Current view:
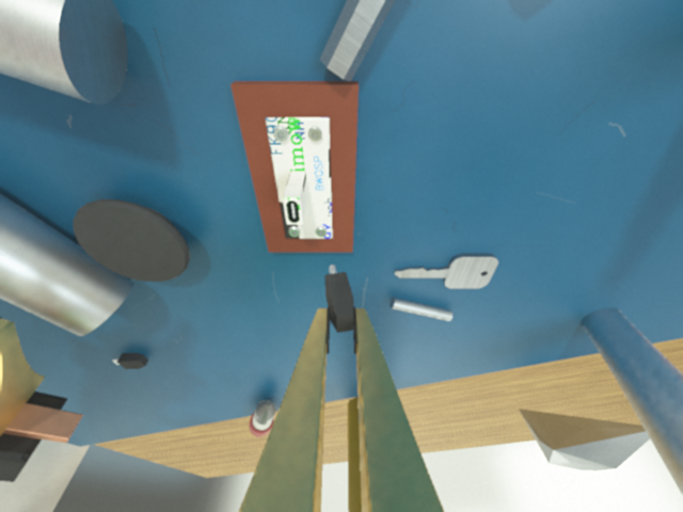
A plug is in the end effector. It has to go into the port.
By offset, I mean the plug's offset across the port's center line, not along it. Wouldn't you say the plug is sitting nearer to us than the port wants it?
No

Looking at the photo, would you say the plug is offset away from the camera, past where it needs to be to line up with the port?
Yes

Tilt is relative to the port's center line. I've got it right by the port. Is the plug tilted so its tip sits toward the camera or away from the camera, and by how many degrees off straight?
Tip away from the camera, 3°

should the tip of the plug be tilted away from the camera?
no

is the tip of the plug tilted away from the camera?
yes

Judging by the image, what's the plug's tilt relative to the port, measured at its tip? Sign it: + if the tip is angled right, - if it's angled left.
-11°

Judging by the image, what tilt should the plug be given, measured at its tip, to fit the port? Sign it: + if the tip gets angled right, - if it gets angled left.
11°

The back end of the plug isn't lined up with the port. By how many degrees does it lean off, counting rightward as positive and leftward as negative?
+11°

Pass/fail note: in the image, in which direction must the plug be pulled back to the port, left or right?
Left

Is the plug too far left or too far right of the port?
right

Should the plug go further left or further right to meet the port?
left
